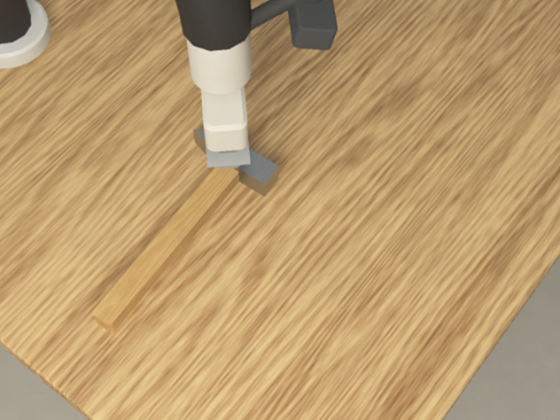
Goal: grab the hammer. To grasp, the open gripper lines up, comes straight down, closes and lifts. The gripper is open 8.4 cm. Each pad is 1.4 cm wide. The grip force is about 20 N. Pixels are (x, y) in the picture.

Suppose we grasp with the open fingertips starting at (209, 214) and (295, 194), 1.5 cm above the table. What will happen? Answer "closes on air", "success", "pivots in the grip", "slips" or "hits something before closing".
hits something before closing
